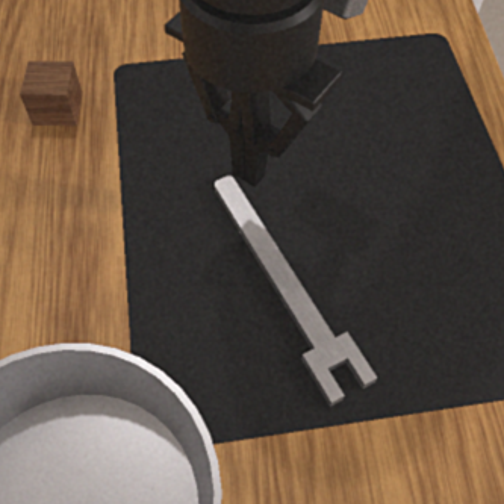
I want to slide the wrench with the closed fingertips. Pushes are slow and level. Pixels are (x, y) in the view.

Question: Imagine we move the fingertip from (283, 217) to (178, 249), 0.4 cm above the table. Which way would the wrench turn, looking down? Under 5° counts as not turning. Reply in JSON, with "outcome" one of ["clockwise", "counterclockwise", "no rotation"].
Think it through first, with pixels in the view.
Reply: In the view, it goes mostly left.
The center of mass is at (288, 287).
The push's line passes above the center of mass.
Pushing left, above the center of mass, turns it counterclockwise.
Answer: {"outcome": "counterclockwise"}
